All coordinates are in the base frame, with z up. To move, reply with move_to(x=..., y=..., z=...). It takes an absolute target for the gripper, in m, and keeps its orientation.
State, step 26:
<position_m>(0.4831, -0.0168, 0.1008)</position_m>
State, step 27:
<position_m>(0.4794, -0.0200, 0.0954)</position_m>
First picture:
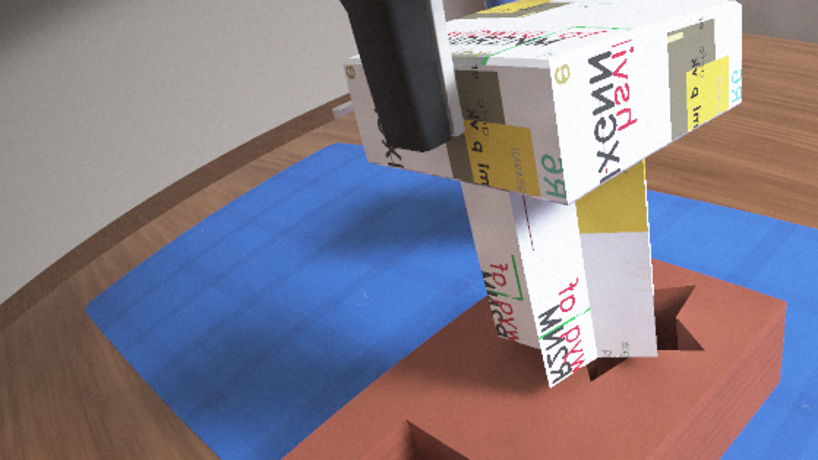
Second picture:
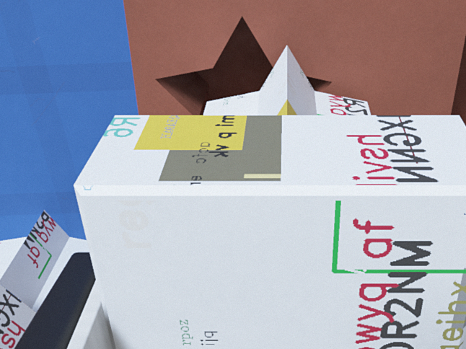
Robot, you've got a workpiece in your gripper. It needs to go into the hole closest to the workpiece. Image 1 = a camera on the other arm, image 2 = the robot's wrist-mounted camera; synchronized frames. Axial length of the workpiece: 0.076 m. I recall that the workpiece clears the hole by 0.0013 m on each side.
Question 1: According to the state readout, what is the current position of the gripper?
(0.4794, -0.0200, 0.0954)
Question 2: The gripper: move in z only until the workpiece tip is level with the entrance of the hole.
move_to(x=0.4794, y=-0.0200, z=0.0918)
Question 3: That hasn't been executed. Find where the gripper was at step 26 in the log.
(0.4831, -0.0168, 0.1008)
